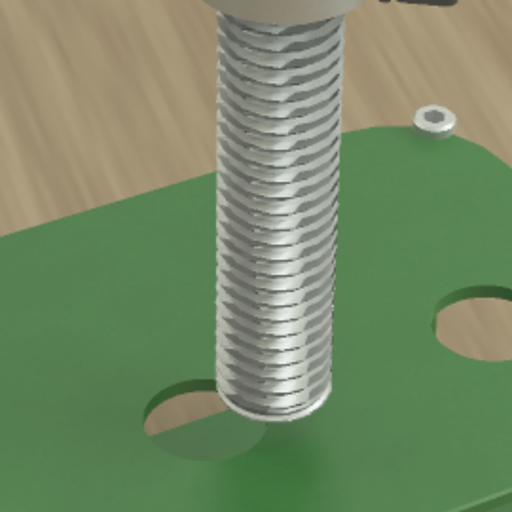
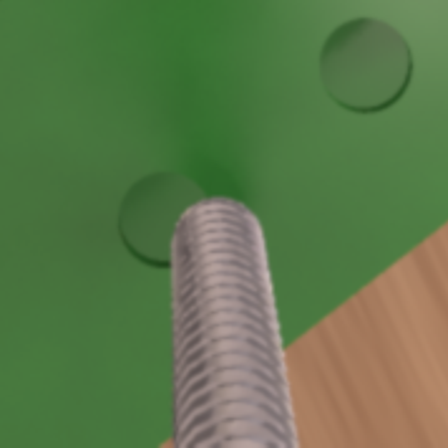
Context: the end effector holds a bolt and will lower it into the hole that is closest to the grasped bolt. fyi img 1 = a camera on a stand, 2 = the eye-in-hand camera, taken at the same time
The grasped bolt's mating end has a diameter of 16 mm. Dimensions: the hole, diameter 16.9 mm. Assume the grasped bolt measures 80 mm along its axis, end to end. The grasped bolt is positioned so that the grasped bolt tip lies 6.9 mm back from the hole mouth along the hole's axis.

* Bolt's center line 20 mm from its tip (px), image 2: (224, 326)
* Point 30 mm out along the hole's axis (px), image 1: (207, 244)

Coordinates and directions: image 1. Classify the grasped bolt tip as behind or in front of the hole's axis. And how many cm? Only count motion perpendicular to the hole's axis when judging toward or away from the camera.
In front, 0.09 cm

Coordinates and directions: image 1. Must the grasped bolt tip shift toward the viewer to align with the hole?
No
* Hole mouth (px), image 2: (165, 220)

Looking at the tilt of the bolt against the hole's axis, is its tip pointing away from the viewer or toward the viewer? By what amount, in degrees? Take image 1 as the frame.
Away, 2 deg

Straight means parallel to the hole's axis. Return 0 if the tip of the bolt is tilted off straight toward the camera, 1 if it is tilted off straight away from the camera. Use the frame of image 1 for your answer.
1
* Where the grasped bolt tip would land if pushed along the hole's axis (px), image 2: (215, 217)
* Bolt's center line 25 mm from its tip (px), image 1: (276, 243)
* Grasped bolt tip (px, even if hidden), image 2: (217, 240)

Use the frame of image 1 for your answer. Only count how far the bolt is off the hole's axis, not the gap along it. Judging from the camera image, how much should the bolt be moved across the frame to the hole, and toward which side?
9.0 mm toward the left

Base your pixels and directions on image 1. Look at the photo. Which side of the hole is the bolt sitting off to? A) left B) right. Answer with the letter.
B
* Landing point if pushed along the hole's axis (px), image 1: (272, 424)
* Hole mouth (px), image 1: (205, 419)
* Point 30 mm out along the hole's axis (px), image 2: (163, 339)
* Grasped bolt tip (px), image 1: (273, 386)

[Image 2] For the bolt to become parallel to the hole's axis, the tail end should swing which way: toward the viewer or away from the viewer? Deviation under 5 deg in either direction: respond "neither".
neither

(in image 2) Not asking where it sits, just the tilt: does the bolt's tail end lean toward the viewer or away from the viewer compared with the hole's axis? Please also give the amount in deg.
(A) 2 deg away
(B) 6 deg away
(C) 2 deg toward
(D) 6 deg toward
A
